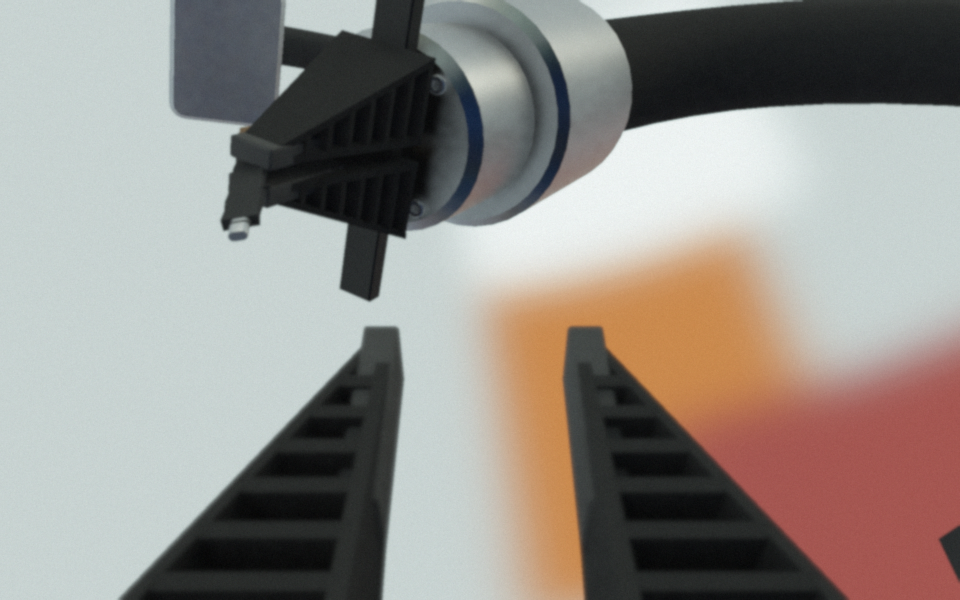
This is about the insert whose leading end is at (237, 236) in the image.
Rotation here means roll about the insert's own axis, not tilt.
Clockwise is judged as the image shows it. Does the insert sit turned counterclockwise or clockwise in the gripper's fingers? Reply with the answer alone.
counterclockwise

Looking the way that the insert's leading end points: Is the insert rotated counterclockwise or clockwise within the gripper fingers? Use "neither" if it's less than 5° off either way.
clockwise
